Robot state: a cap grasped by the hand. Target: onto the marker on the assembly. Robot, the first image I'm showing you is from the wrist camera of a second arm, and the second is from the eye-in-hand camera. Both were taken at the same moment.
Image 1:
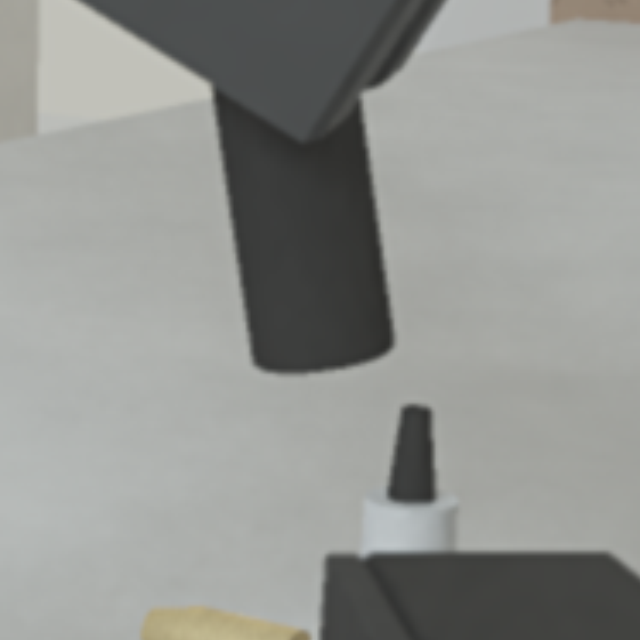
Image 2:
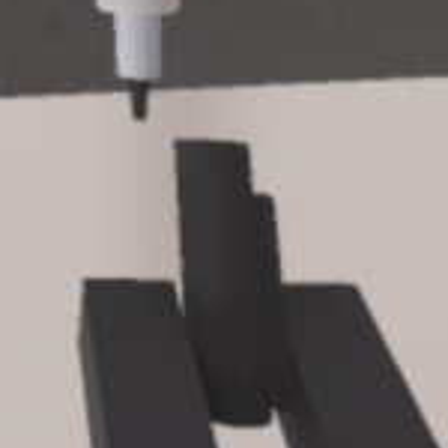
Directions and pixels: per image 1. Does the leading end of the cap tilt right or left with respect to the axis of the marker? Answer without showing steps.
Right
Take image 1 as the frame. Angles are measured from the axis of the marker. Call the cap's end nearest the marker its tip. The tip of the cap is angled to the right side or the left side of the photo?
It is angled to the right side.
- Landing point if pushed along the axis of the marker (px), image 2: (210, 133)
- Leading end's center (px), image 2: (210, 140)
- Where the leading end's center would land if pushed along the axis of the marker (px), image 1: (323, 371)
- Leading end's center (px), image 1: (324, 357)
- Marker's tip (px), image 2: (139, 119)
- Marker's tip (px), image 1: (416, 408)
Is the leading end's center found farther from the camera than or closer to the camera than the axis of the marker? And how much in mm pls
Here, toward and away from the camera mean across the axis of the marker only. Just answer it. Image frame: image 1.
8.3 mm farther
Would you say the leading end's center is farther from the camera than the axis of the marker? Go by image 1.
Yes
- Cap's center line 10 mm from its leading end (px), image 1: (302, 205)
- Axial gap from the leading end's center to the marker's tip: 0.9 mm
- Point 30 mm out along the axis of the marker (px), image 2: (145, 369)
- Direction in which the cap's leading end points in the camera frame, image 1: [0.18, 0.97, 0.18]
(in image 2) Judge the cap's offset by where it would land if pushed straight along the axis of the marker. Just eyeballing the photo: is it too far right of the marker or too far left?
It's too far right.
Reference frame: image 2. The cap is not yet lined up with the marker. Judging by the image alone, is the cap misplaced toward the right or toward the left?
Toward the right
